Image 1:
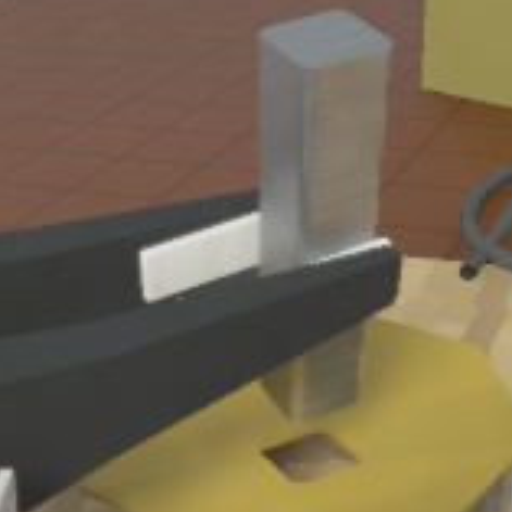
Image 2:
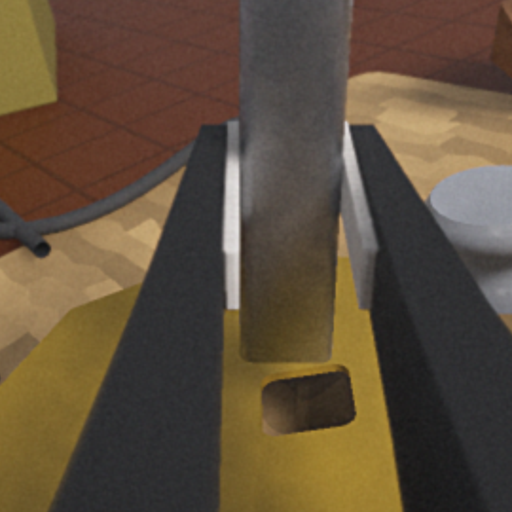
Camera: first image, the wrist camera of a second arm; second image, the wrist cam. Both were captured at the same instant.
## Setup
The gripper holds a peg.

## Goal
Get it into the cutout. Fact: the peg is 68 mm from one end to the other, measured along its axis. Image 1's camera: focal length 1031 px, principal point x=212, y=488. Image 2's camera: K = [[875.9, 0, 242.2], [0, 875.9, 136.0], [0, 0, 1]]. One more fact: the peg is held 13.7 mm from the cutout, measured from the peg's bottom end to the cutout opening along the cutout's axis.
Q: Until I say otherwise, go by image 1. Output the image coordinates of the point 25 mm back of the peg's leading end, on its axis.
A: x=313, y=282
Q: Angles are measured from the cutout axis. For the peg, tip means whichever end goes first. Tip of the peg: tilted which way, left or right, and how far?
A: 3° to the left
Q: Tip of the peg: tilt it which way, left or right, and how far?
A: 3° to the right
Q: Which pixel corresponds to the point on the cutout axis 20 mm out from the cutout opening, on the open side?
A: x=308, y=365
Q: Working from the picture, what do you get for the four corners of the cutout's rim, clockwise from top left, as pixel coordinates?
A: x=253, y=447, x=322, y=422, x=367, y=460, x=296, y=486
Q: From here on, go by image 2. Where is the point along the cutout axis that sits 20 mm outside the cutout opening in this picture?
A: x=287, y=303
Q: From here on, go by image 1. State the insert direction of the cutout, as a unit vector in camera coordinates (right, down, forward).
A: [0.07, 0.81, 0.59]
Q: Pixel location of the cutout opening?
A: x=309, y=453
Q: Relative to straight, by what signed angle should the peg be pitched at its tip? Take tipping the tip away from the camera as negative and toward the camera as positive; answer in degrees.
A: +11°
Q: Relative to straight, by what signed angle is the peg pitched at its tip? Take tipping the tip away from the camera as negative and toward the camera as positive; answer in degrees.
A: -11°
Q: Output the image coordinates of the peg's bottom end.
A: x=308, y=389
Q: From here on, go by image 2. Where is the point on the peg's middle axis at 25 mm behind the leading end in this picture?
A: x=288, y=206
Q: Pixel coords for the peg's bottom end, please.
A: x=284, y=332
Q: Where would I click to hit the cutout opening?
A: x=306, y=398
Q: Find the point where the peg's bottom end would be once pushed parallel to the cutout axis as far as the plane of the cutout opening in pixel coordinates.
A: x=298, y=396
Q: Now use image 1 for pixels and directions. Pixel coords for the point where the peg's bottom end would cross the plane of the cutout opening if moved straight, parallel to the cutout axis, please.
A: x=309, y=448
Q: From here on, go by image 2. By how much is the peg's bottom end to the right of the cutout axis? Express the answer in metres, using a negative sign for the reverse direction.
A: -0.0014
